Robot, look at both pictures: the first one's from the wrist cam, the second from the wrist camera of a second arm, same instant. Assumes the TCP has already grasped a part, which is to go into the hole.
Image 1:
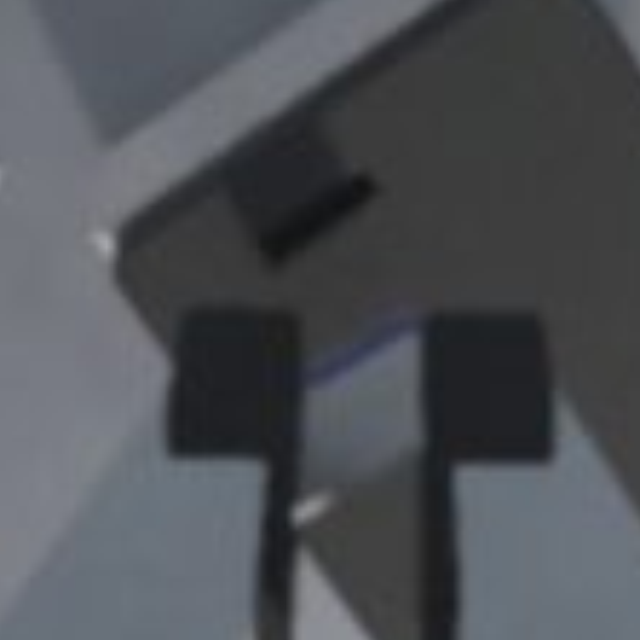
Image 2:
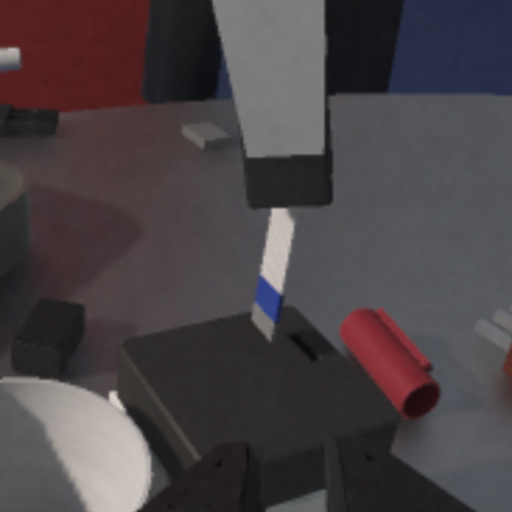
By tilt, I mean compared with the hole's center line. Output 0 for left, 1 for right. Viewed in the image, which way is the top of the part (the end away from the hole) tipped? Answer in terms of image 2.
1

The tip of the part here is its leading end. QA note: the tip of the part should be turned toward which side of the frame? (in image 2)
Right

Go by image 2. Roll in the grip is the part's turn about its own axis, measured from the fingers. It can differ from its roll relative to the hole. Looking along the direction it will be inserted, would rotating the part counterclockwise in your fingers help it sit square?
No

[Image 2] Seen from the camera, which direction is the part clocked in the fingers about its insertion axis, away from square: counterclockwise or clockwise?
counterclockwise

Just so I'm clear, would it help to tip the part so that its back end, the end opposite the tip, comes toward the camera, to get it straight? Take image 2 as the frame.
Yes

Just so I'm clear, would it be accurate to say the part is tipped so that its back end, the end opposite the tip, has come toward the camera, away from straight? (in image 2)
No

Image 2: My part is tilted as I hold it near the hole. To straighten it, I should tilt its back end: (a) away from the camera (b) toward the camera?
b

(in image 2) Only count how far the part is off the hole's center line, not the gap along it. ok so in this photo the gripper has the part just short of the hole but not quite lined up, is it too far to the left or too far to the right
too far to the left

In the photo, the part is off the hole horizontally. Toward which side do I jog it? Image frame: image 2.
The right side

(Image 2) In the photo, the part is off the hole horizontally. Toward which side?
The left side

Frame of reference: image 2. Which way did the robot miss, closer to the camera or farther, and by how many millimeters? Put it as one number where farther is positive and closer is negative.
-3.2 mm
